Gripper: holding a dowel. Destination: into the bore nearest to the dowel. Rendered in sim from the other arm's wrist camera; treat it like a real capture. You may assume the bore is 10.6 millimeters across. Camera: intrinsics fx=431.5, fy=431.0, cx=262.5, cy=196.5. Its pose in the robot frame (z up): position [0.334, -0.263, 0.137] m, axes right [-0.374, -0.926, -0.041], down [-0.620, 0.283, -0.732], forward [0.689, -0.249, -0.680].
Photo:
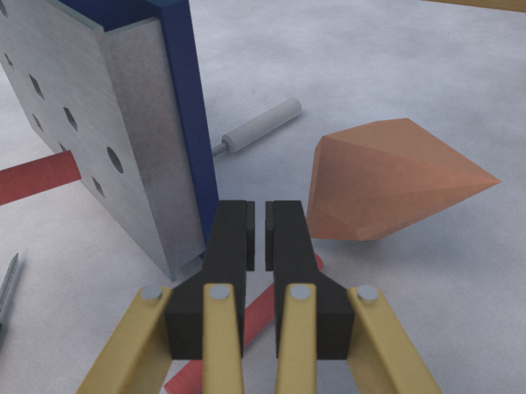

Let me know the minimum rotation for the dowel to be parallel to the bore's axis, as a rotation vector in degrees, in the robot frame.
[-3, -1, 10]

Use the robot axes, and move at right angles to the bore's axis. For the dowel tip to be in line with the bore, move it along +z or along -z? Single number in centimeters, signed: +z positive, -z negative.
-0.5

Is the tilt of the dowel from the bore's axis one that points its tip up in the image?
no

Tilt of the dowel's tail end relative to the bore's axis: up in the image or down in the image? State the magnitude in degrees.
up, 7.8°

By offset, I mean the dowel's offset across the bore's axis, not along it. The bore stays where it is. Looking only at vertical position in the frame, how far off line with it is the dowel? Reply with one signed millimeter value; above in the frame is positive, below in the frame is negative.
+4 mm

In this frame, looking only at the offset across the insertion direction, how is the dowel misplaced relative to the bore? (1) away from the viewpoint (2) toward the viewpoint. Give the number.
2

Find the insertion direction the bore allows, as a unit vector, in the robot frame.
[0.34, -0.94, 0.00]

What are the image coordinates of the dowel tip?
(75, 164)

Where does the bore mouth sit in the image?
(115, 160)

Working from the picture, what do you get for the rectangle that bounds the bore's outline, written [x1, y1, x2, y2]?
[106, 146, 123, 173]

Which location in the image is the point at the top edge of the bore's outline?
(107, 146)

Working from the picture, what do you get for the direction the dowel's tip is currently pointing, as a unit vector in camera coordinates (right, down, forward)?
[0.85, -0.35, 0.40]

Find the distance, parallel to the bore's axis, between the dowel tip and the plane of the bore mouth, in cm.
1.3 cm

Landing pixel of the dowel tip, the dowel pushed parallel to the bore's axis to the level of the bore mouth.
(110, 148)

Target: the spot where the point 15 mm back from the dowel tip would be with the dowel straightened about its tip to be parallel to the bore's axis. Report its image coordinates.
(30, 185)
